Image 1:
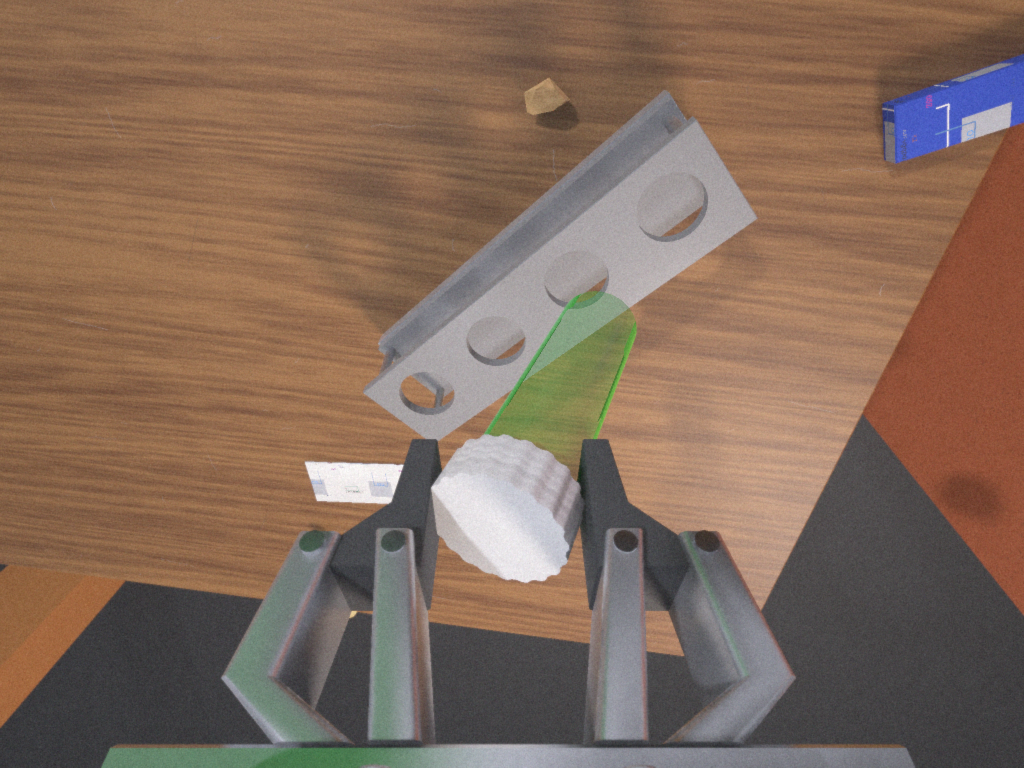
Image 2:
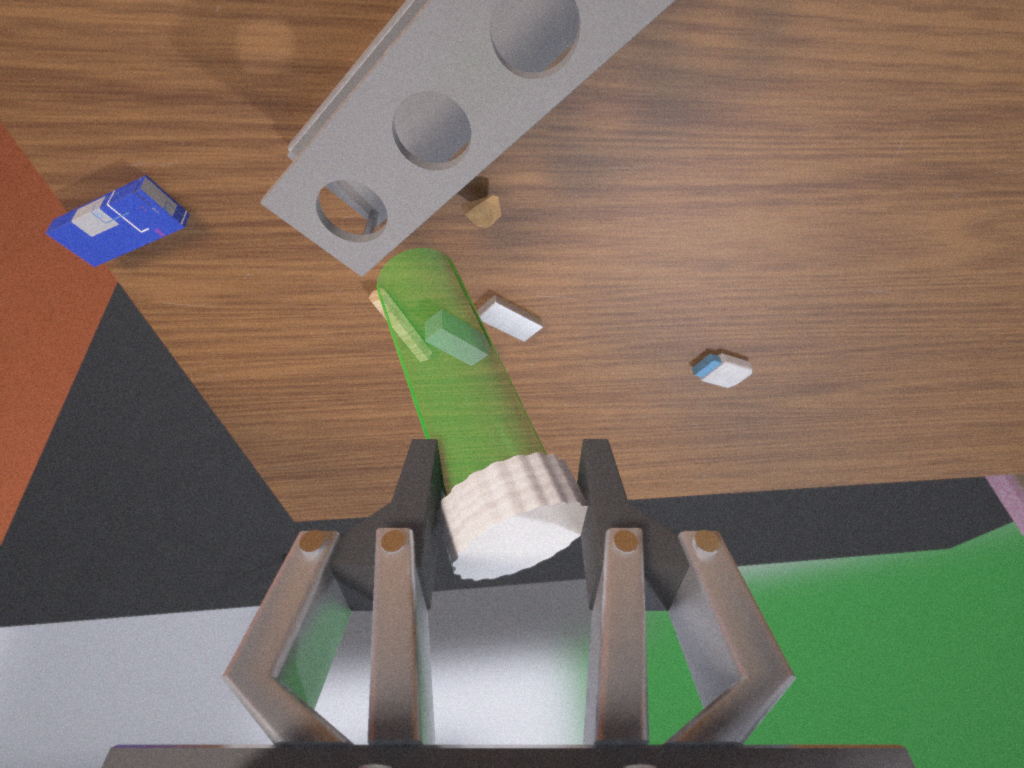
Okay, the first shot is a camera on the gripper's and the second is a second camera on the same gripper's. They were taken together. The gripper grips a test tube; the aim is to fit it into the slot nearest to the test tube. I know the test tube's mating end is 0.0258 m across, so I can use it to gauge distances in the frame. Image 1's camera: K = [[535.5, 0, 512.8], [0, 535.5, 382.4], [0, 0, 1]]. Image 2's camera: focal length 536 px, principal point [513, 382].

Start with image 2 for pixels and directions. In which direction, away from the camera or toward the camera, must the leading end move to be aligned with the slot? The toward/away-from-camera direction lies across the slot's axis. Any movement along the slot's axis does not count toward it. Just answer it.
Toward
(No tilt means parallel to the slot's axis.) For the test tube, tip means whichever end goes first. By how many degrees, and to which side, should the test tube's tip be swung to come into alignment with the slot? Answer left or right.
20.5 degrees, right
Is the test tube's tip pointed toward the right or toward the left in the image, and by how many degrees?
Toward the left, 20.5°
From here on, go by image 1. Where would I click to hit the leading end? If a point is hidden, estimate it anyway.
[598, 324]
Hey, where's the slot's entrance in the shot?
[576, 280]
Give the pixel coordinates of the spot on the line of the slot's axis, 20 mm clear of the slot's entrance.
[581, 302]
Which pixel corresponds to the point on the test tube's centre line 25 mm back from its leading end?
[579, 363]
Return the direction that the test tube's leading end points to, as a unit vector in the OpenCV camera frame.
[0.36, -0.55, 0.76]
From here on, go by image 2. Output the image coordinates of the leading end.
[417, 280]
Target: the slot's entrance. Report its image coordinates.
[431, 133]
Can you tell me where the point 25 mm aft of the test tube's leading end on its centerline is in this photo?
[438, 333]
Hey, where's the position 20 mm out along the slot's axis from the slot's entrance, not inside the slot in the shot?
[426, 159]
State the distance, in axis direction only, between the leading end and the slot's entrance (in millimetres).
65.4 mm
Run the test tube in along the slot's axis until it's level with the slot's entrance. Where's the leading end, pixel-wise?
[436, 176]
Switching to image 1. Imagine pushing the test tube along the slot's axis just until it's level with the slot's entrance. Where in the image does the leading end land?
[579, 245]
